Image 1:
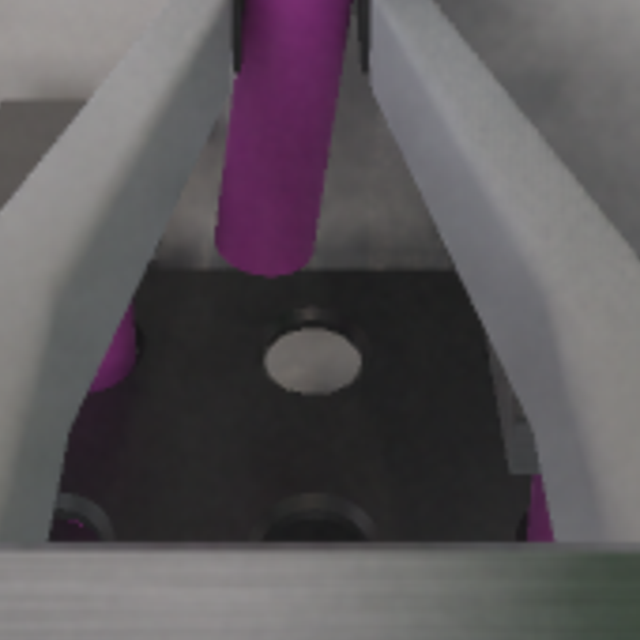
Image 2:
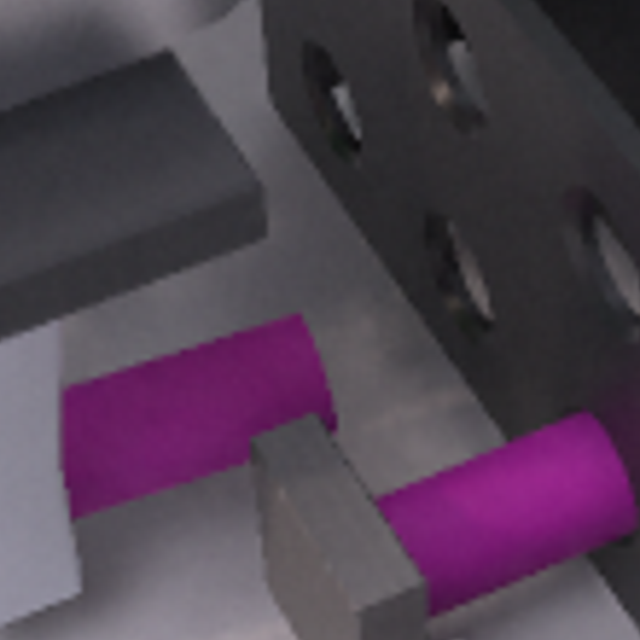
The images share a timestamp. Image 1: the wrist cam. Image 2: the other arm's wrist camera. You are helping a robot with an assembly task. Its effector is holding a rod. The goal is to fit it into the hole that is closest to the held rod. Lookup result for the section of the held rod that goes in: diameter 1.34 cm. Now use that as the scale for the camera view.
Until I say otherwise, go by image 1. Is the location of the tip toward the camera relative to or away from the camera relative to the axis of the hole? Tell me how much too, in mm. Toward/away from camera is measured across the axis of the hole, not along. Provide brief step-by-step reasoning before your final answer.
Image 1: tip at [264, 242], hole at [312, 348]
Image 2: tip at [317, 373], hole at [457, 278]
Let g be the gap along the axis, d the offset away from image 1's camera, and s the offset to the right in image 1
s ≈ -6.6 mm
In image 1 it looks 13.0 mm out along the axis: 0.72 g + 0.69 d + 0.02 s = 13.0
In image 2 it looks 17.3 mm out along the axis: 0.95 g + 0.22 d + 0.19 s = 17.3
Solving: g = 19.9 mm, d = -1.8 mm
So: 1.8 mm toward
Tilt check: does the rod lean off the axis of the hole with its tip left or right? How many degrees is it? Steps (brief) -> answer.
Tip at [264, 242]
30 mm back along its center line: [292, 42]
If it were straight, that would be at [261, 46]
The difference has a component of 31.1 px right
At about 8.02 px/mm, that's 31.1 / 8.02 = 3.9 mm
Its back end leans asin(3.9 / 30) = 7° that way, so its tip points left
So: 7° left
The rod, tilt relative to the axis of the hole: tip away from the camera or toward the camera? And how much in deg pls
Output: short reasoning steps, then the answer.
If it were straight, the rod would be seen about 50° from end-on
It's seen about 53° from end-on
Its back end leans 53 - 50 = 3° away from the camera, so its tip points toward the camera
So: 3° toward
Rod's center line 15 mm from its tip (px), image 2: [181, 417]
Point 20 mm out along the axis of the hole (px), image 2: [290, 344]
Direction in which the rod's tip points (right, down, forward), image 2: [0.94, -0.30, 0.14]
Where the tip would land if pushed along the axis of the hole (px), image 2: [485, 305]
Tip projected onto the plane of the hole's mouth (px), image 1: [265, 358]
